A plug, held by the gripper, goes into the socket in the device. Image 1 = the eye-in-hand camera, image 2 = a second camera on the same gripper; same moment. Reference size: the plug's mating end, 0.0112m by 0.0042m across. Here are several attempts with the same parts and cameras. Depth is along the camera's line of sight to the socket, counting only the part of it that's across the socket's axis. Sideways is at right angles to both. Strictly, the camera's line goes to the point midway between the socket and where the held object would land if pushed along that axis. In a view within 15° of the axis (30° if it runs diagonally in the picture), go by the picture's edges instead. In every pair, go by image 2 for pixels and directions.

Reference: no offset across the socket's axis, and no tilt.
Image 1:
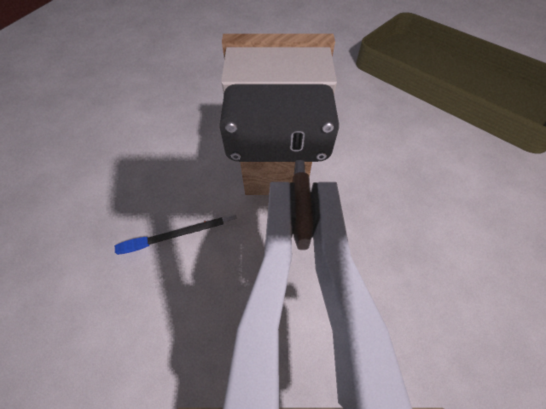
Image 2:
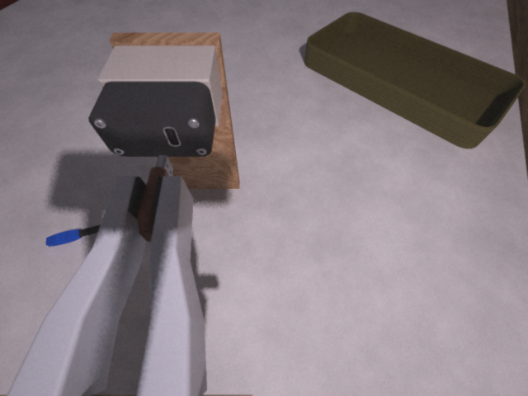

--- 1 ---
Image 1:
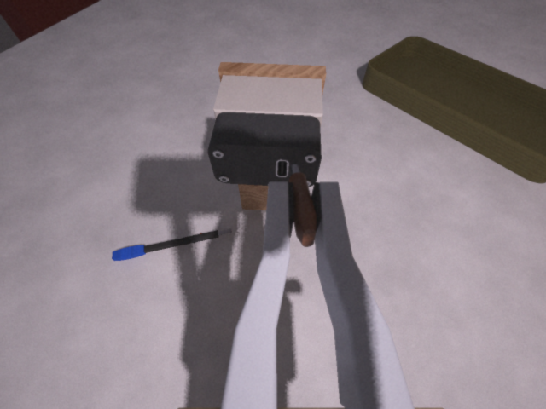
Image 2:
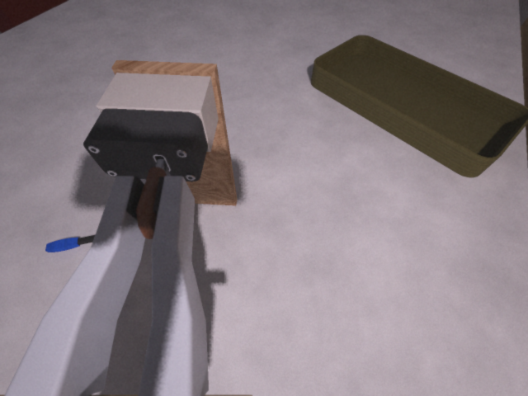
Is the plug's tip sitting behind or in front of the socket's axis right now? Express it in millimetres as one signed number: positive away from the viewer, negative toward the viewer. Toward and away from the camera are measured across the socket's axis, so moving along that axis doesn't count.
-9.2

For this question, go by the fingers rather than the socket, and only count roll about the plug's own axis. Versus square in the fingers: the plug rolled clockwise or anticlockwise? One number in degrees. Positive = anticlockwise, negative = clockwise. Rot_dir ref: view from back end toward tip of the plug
0

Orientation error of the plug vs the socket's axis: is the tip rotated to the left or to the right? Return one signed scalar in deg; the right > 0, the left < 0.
-2

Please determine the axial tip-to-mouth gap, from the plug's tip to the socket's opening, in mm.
9.1

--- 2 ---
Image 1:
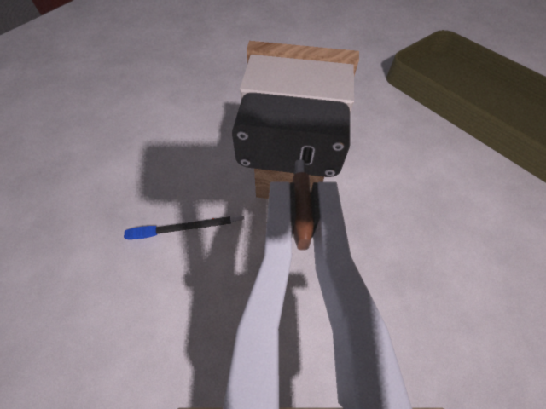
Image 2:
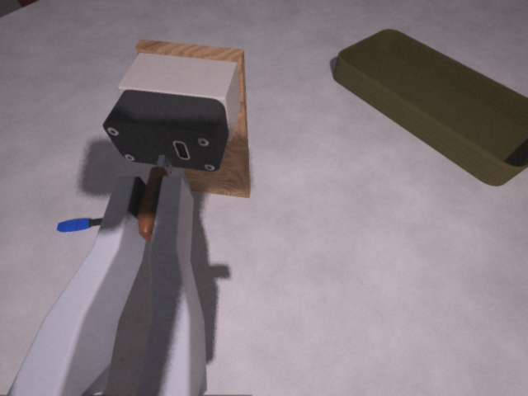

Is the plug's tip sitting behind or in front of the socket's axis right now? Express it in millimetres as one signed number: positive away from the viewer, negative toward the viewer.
-1.7

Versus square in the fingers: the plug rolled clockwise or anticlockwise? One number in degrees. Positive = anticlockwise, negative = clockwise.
0

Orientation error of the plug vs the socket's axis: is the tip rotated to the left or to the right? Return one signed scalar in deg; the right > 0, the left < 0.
-7

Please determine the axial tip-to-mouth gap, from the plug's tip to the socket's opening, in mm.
11.4

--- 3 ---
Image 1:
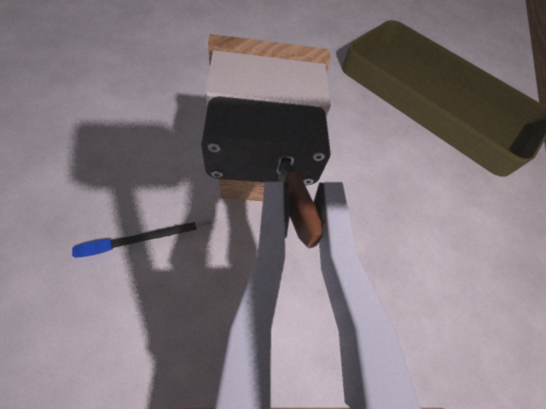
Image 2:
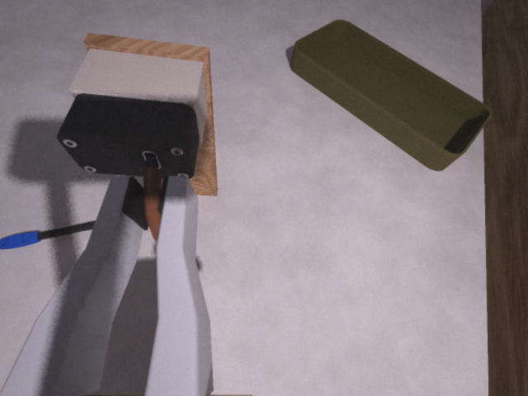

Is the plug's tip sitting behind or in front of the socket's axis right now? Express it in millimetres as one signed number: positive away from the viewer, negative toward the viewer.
1.6

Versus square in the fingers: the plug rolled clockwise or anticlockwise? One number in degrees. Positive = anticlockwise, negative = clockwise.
-9

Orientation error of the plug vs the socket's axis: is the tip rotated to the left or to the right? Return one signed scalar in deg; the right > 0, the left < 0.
-12

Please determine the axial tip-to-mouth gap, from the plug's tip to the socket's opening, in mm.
1.3

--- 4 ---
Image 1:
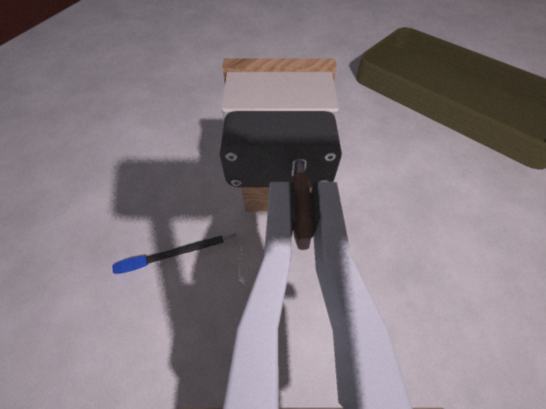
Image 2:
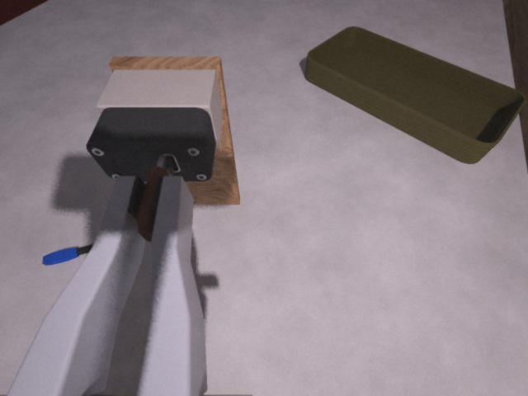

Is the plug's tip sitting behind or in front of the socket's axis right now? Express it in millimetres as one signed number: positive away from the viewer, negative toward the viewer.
-3.6

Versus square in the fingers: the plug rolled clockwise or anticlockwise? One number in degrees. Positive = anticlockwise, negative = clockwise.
2

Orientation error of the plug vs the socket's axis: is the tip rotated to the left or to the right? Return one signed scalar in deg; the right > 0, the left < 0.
0

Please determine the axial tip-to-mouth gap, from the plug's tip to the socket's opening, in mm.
3.4

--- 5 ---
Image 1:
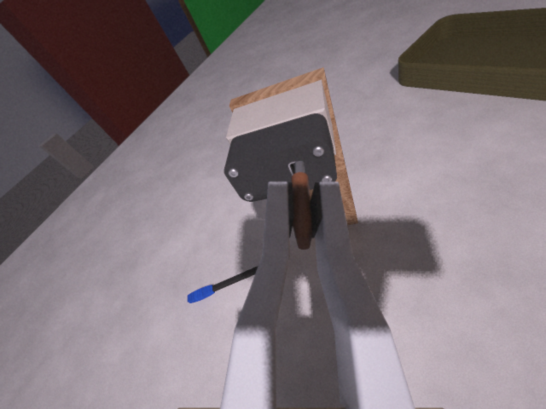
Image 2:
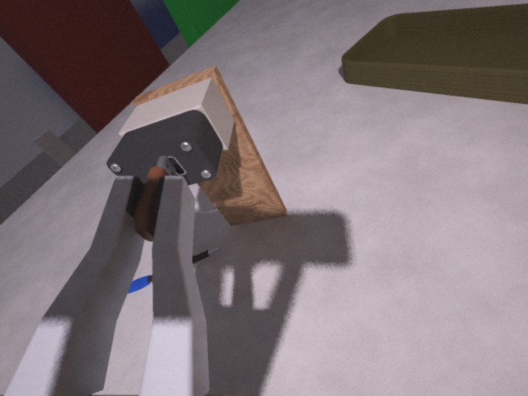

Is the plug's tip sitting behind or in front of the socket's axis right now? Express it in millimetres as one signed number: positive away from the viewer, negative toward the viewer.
-8.1

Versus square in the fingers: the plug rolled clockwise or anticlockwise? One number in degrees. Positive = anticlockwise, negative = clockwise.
10

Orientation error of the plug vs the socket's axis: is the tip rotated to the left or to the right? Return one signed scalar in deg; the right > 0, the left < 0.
-4

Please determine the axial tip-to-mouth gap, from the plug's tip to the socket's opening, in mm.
8.2
